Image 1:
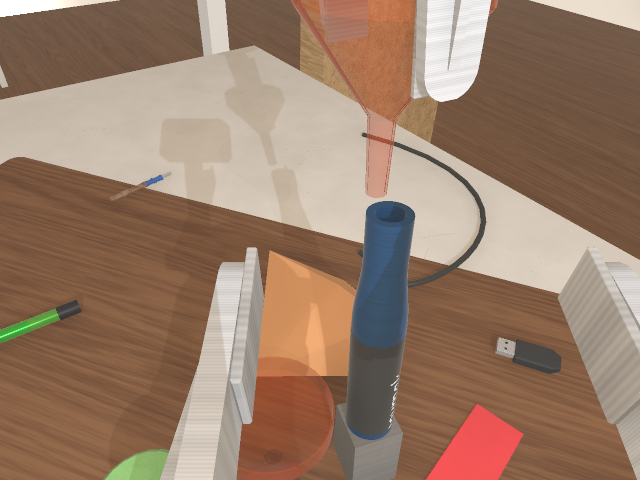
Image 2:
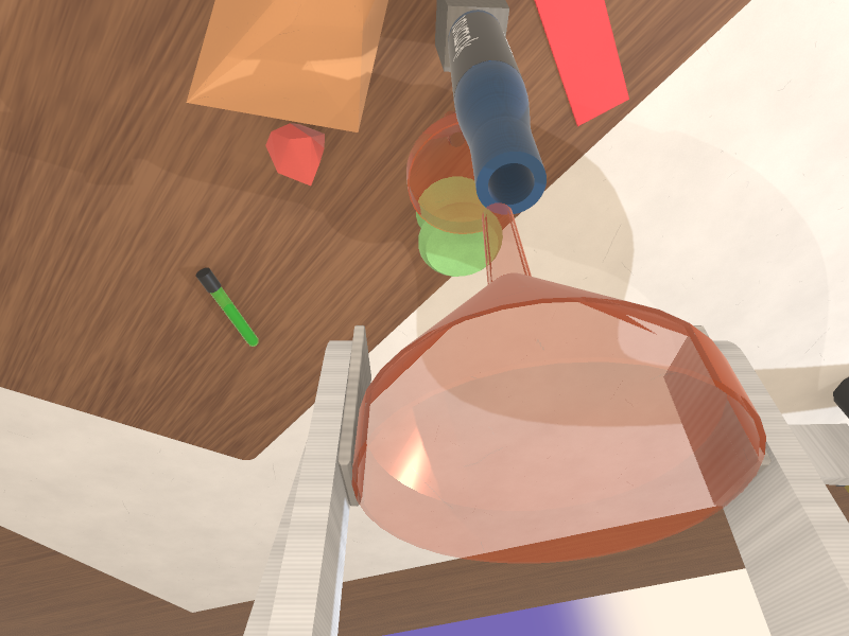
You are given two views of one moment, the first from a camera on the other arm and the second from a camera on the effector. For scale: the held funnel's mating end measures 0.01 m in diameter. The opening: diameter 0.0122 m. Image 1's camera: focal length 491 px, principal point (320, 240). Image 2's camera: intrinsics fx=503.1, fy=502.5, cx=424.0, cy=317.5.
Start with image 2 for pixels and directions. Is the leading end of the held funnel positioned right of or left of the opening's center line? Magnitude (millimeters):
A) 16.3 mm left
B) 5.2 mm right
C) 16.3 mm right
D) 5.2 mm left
D
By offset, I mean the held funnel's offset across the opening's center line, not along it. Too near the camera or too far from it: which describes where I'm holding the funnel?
Too far from it.
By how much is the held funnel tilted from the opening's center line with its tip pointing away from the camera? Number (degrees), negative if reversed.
0
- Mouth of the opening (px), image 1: (390, 213)
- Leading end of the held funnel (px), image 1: (375, 192)
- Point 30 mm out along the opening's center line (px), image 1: (398, 139)
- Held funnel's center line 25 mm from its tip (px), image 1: (381, 128)
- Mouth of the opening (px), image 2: (511, 184)
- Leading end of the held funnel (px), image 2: (497, 216)
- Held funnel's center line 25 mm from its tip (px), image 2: (508, 277)
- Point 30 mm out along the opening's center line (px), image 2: (528, 252)
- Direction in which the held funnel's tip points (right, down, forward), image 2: [0.00, -0.69, 0.72]
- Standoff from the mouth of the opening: 7.9 mm
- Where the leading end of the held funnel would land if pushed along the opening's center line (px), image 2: (494, 200)
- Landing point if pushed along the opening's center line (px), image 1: (374, 210)
